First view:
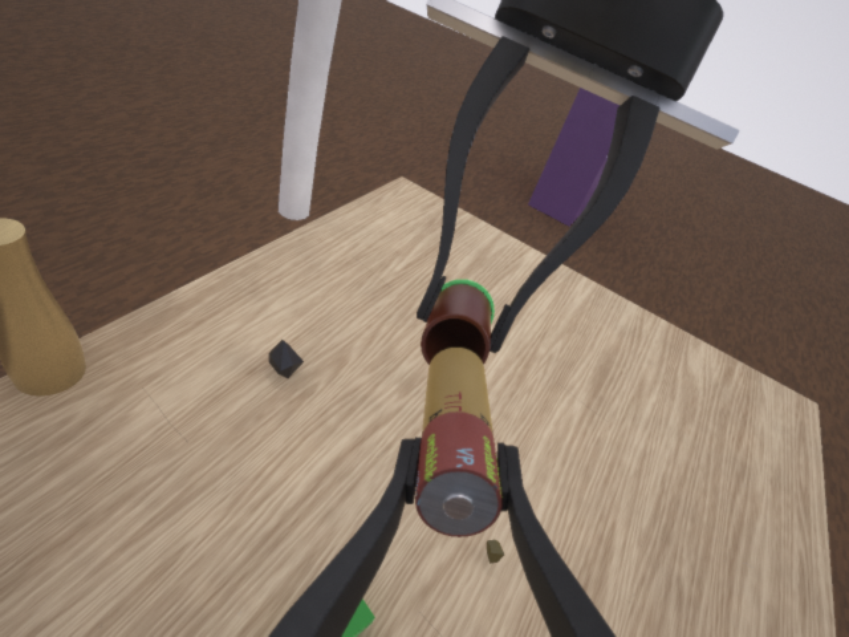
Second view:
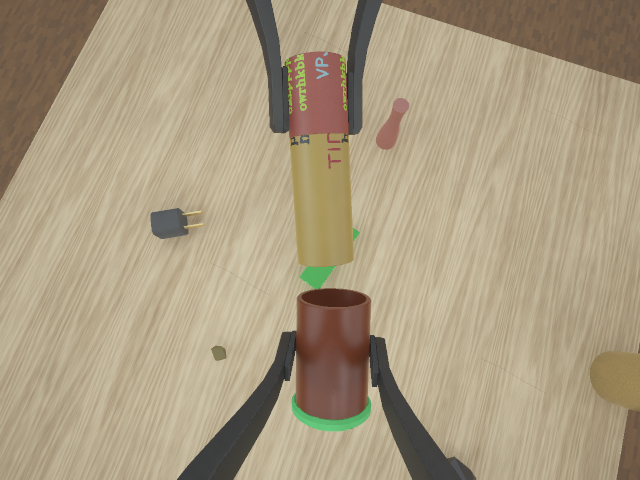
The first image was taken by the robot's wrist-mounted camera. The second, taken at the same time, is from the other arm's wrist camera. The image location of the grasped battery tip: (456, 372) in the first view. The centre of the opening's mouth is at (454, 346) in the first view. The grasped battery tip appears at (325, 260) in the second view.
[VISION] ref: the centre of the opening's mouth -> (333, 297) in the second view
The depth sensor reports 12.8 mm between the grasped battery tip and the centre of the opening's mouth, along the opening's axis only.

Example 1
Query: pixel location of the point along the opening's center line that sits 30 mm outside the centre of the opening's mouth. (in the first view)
(447, 382)

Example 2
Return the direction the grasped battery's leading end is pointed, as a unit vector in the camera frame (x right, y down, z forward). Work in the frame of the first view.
[0.06, -0.36, 0.93]

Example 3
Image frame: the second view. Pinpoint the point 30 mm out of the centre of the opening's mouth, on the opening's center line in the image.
(336, 215)

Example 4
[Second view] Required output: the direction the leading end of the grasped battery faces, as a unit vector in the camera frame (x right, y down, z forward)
[0.06, 0.98, 0.17]

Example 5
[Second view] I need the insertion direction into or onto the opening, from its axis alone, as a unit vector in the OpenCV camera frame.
[-0.02, 0.99, 0.13]

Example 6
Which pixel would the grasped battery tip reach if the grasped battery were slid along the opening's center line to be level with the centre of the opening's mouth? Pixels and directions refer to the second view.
(325, 294)

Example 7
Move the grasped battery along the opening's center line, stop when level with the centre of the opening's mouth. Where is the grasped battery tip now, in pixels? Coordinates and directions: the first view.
(458, 358)

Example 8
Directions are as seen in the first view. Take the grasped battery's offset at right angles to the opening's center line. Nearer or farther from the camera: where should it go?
nearer

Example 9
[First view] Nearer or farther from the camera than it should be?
farther

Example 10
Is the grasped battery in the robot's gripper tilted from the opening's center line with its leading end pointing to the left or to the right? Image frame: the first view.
Left

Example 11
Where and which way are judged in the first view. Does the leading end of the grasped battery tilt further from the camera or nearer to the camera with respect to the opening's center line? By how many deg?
Further, 1.0°

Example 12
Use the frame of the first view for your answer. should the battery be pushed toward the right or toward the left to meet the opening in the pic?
toward the left
